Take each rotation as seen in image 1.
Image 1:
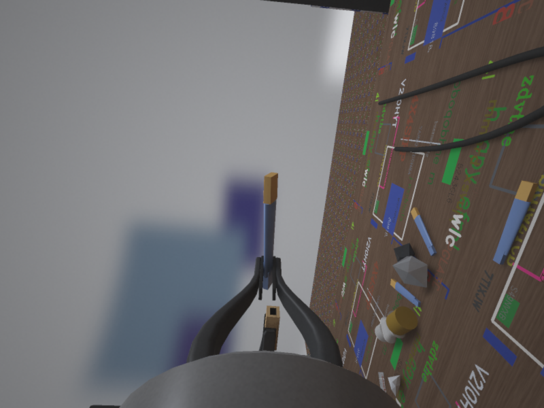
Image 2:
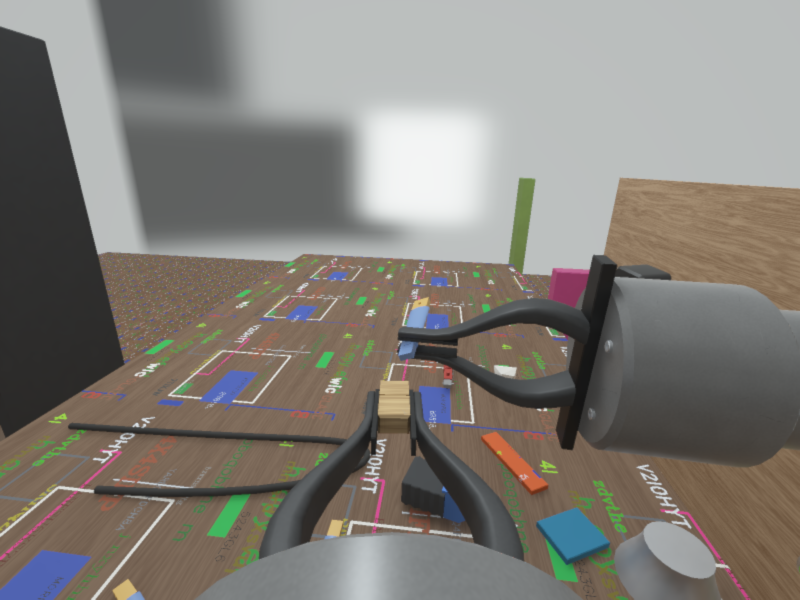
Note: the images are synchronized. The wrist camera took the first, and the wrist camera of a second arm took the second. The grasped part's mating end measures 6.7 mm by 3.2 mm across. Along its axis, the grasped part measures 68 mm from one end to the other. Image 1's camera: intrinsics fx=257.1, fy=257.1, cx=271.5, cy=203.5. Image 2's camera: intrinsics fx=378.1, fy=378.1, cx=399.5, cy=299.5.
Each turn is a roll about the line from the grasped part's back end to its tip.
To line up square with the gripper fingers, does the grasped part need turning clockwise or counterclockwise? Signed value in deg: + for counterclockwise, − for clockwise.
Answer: 22
